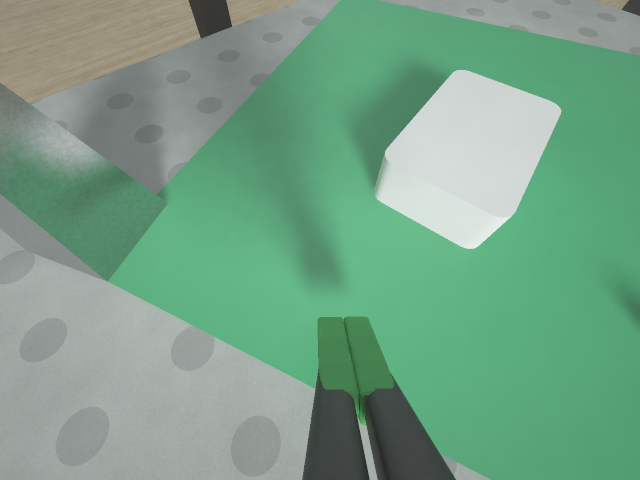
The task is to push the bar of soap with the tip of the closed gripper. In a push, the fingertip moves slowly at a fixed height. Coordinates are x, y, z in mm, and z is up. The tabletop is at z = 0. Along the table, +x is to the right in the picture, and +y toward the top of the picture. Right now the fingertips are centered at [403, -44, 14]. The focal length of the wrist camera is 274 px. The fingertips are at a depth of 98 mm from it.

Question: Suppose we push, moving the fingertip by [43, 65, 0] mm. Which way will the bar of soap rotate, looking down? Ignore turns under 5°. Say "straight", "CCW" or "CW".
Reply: straight
